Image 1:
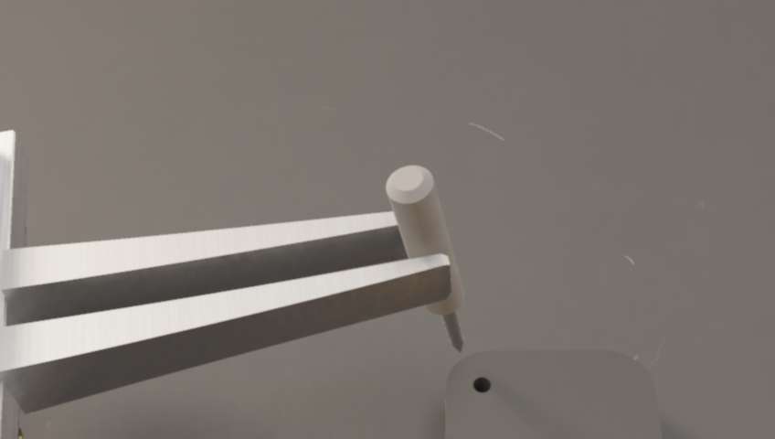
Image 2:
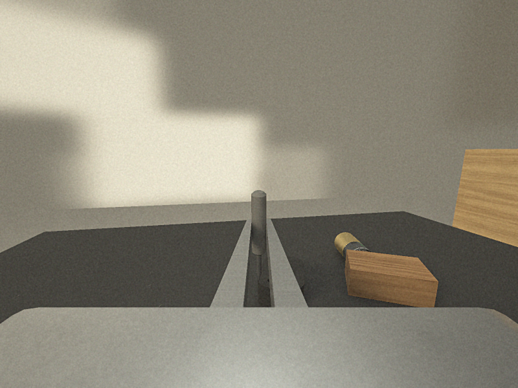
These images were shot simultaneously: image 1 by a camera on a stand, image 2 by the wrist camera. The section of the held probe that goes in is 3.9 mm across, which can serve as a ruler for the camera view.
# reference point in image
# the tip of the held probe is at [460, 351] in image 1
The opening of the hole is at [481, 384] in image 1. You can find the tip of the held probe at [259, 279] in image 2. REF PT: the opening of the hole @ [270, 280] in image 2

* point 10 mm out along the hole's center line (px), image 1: [483, 365]
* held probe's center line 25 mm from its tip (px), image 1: [445, 302]
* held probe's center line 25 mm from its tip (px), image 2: [259, 253]
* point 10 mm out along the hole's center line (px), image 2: [270, 269]
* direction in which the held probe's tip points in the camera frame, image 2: [0.00, 0.93, 0.36]
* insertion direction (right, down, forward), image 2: [0.00, 0.98, 0.19]
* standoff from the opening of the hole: 4 mm
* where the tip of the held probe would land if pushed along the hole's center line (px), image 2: [259, 283]
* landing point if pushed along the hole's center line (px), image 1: [459, 359]
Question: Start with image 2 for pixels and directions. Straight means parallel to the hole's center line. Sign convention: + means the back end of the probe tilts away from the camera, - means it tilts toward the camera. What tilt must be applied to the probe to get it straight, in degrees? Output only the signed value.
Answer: +10
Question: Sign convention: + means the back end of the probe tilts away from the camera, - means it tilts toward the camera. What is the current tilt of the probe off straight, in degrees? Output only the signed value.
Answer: -10
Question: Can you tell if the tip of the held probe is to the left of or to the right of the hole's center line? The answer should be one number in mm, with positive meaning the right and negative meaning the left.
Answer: -9
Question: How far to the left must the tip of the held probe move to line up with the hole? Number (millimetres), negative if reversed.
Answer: -9
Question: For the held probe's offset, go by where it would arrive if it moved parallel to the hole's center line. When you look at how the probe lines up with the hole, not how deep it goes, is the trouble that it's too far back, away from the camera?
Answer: No
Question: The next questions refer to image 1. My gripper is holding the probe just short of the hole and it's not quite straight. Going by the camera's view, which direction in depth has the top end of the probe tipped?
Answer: Toward the camera
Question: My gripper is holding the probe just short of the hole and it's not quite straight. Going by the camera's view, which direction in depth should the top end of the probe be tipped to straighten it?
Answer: Away from the camera
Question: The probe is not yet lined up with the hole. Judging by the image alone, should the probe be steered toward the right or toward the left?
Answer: Toward the right
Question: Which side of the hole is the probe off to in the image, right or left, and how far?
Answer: Left, 6 mm
